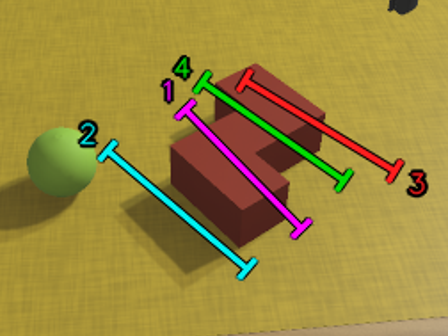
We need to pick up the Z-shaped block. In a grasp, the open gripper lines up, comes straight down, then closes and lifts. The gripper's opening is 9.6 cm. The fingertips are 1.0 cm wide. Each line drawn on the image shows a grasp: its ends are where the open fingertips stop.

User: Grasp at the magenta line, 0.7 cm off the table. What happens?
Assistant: It's held firmly, and lifts cleanly.
